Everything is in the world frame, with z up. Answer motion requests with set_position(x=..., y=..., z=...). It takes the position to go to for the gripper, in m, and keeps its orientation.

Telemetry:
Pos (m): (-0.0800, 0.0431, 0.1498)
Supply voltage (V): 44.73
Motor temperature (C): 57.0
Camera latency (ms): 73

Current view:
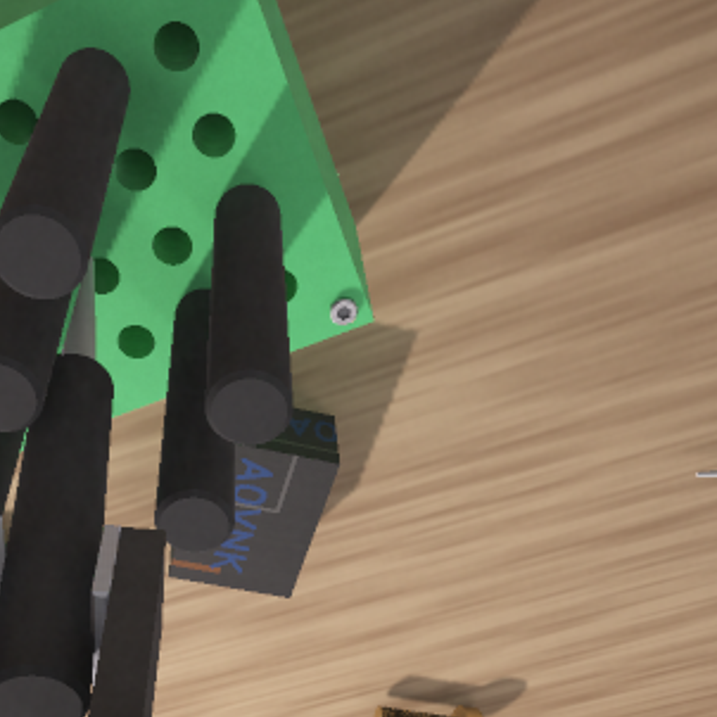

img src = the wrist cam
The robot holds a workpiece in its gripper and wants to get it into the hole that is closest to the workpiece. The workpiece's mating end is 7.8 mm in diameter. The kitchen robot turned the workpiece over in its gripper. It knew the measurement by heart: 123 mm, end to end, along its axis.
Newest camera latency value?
73 ms
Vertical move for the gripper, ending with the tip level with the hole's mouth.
set_position(x=-0.0800, y=0.0431, z=0.1470)
